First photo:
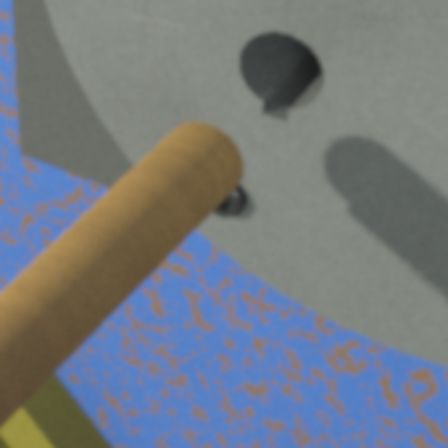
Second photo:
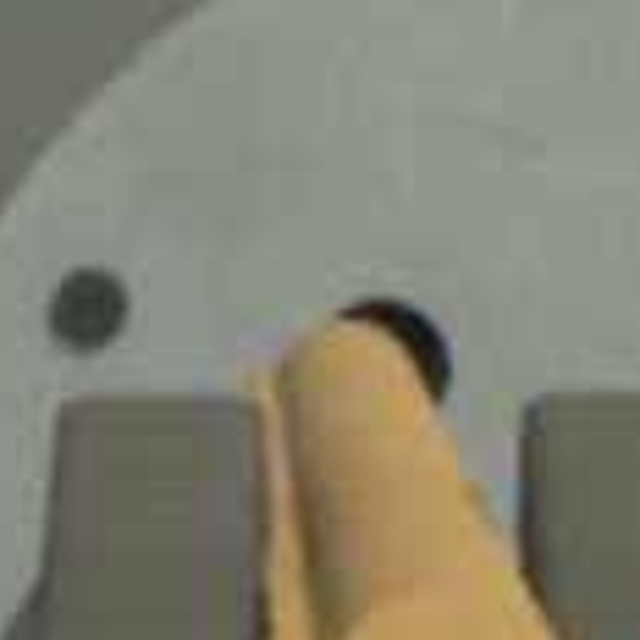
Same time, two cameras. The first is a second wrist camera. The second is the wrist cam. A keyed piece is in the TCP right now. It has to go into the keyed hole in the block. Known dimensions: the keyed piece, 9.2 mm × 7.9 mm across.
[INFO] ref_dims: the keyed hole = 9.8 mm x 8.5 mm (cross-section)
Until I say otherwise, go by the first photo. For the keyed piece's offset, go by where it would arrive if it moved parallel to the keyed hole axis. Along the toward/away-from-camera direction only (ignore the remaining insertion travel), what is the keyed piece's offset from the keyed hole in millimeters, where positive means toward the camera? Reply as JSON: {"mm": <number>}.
{"mm": -2.0}
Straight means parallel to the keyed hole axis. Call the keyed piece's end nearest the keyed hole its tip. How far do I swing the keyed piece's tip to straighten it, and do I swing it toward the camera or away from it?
3.5°, toward the camera
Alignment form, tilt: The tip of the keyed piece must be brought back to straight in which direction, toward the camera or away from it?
The tip must be brought back 3.5° toward the camera.
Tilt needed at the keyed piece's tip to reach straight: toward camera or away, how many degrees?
Toward, 3.5°
